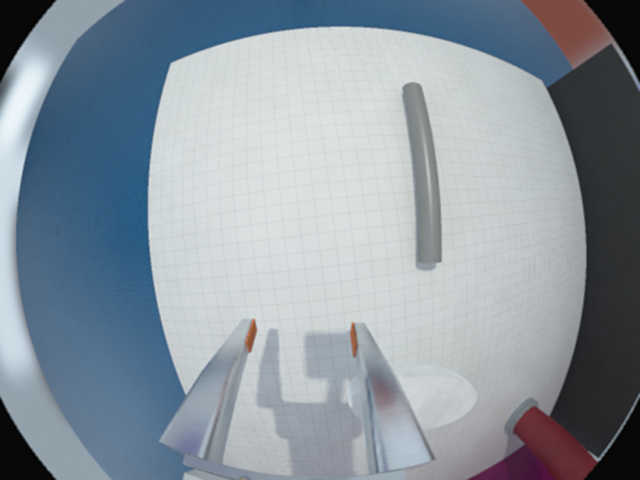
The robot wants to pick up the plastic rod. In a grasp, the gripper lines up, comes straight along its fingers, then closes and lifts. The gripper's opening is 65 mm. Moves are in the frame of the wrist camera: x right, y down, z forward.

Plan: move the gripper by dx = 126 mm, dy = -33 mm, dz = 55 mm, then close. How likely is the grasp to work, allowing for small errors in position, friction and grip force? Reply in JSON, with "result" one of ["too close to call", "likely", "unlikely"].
{"result": "unlikely"}

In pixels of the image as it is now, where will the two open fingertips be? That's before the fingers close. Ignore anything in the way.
[406, 266] and [461, 265]

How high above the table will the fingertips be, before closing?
19 mm
